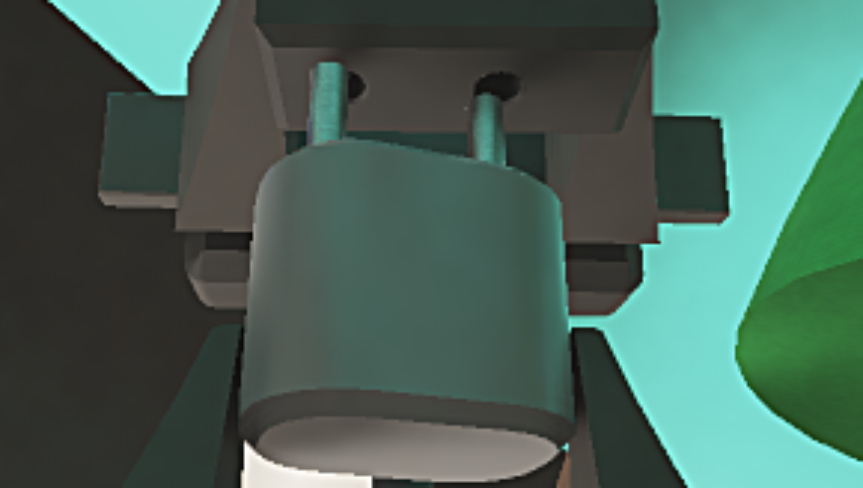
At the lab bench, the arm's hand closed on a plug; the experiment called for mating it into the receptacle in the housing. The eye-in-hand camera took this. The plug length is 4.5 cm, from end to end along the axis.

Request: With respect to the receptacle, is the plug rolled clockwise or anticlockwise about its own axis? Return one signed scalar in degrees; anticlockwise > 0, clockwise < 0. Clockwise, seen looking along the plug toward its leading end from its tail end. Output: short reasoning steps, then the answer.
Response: Across its leading end, its midline runs from (312, 67) to (500, 105)
Matched to the receptacle, that would run from (311, 86) to (507, 88)
So it's rolled about 16° clockwise
Answer: -16

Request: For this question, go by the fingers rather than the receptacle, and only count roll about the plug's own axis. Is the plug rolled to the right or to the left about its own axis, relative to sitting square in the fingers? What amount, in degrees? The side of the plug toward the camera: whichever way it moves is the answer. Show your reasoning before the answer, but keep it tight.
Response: Across its leading end, its midline runs from (312, 67) to (500, 105)
Square in the fingers, that would run from (311, 86) to (507, 88)
So it's rolled about 16° to the right
Answer: Right, 16°

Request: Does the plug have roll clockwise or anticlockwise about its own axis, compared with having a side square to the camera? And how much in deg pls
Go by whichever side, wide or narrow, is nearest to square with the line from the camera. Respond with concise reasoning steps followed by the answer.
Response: Across its leading end, its midline runs from (312, 67) to (500, 105)
Square to the camera, that would run from (311, 86) to (507, 88)
So it's rolled about 16° clockwise
Answer: Clockwise, 16°

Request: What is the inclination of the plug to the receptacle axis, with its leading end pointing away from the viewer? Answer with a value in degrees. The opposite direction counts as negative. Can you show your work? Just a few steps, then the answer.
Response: If it were straight, the plug would be seen about 51° from end-on
It's seen about 51° from end-on
Its tail end leans 51 - 51 = 0°
Answer: 0

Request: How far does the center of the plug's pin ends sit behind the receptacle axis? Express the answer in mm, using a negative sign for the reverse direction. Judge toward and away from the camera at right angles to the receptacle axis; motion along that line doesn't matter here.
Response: -2.6

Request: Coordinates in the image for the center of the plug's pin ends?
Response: (409, 87)

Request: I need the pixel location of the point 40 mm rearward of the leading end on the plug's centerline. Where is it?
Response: (407, 408)

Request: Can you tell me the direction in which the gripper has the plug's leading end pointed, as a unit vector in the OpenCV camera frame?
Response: [0.00, -0.93, 0.37]

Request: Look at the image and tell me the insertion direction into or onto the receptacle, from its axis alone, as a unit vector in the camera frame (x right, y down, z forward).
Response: [0.00, -0.93, 0.37]

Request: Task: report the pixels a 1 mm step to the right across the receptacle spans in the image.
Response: 8.2

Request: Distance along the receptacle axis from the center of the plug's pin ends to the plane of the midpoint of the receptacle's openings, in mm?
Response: 1.8 mm

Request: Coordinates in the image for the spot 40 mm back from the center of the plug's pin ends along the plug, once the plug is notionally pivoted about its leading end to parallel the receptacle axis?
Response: (407, 408)

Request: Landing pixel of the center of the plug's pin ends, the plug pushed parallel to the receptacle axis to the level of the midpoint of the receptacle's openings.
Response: (409, 74)

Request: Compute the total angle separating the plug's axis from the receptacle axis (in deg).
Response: 0°

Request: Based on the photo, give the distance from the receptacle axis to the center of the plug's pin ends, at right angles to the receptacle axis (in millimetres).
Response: 2.9 mm
